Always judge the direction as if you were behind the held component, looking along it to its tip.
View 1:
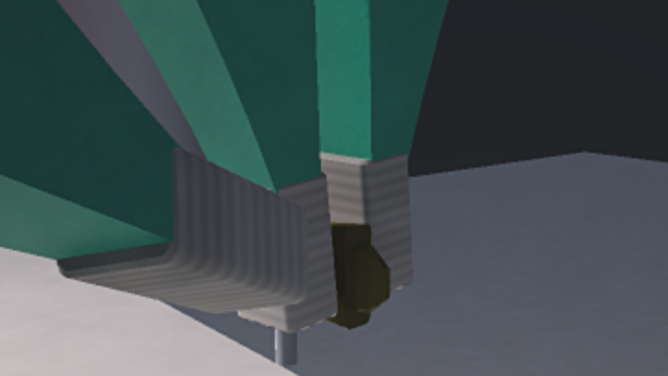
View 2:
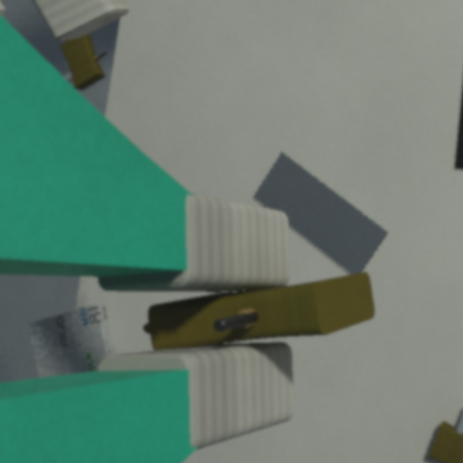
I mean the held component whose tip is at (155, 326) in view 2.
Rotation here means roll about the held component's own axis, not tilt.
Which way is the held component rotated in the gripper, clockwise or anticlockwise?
anticlockwise
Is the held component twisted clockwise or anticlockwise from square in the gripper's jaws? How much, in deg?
6° anticlockwise
